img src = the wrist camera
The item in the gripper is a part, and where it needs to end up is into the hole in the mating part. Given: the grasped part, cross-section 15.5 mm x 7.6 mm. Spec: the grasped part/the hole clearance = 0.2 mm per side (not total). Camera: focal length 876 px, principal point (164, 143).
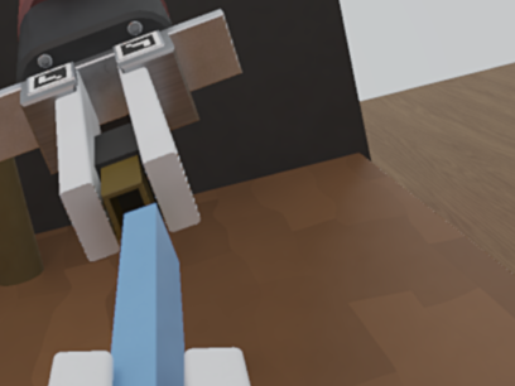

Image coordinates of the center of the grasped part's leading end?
(151, 238)
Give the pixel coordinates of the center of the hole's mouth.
(134, 220)
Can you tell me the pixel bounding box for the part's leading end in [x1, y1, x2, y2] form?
[124, 203, 178, 272]
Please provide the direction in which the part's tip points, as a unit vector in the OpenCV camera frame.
[-0.01, -0.28, 0.96]
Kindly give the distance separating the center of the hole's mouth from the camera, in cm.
22.4 cm
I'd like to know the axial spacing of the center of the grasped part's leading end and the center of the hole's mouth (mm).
20
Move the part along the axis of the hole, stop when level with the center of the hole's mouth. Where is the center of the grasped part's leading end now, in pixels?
(146, 209)
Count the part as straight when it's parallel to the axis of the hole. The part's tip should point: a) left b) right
a
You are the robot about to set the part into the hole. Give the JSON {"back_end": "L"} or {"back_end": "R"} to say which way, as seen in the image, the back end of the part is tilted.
{"back_end": "L"}
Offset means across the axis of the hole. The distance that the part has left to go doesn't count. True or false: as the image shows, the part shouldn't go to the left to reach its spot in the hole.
False
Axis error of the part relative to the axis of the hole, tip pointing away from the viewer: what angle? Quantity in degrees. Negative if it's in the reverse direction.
-0.9
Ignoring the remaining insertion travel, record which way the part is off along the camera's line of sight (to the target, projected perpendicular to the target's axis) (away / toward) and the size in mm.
Toward, 2 mm
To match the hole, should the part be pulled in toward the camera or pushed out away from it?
Pushed out
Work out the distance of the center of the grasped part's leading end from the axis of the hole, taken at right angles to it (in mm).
4
